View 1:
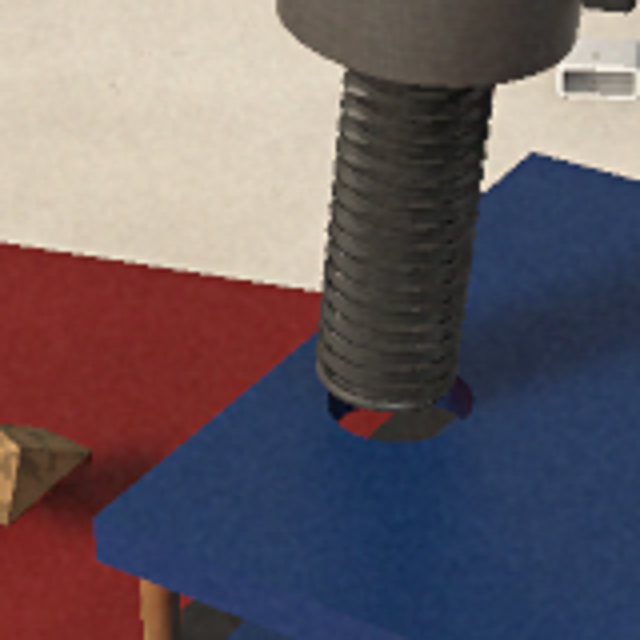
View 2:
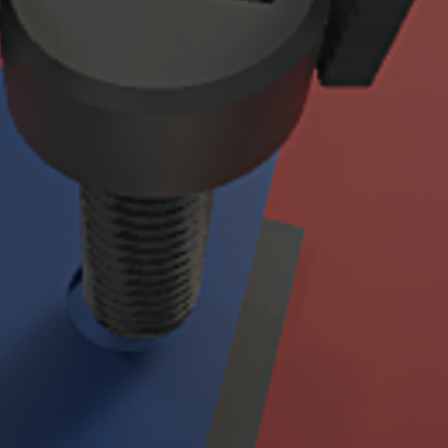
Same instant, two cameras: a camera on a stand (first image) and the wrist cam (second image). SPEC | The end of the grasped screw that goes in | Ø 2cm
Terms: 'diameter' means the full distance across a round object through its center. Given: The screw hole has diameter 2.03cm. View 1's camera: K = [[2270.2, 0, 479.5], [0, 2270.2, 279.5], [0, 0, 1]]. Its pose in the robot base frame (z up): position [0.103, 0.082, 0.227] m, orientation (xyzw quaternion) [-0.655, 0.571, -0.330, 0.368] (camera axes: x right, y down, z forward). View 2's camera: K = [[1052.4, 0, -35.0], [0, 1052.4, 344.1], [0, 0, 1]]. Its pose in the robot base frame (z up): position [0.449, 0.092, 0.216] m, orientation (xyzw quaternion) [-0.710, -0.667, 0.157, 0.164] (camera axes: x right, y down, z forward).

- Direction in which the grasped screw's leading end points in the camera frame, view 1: [-0.12, 0.83, 0.54]
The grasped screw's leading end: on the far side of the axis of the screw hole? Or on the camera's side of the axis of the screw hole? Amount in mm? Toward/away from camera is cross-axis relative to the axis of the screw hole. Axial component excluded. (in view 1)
Far side, 1.0 mm
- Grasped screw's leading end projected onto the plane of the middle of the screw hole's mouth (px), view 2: (137, 302)
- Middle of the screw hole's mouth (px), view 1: (400, 400)
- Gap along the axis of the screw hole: 3.8 mm
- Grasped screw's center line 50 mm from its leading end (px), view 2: (152, 102)
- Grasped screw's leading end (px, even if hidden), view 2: (140, 291)
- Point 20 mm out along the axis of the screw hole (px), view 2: (140, 239)
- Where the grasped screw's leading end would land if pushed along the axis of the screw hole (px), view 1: (385, 396)
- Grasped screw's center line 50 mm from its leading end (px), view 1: (422, 51)
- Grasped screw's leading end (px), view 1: (385, 373)
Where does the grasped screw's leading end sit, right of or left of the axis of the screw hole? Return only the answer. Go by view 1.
Left
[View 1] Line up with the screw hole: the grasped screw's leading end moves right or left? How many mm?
Right, 2.1 mm
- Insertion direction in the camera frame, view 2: [0.00, 0.44, 0.90]
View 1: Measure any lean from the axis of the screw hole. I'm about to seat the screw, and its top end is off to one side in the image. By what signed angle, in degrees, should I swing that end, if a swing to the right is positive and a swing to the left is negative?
-6.0°
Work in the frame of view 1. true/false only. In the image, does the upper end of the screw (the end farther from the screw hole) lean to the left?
false
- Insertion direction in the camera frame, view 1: [-0.01, 0.86, 0.51]
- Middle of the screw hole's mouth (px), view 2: (124, 299)
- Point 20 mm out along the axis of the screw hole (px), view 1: (399, 276)
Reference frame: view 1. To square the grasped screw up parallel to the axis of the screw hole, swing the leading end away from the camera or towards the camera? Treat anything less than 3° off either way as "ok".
ok
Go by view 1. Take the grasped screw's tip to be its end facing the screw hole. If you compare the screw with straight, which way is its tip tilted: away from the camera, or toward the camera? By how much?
Away from the camera, 2.4 degrees
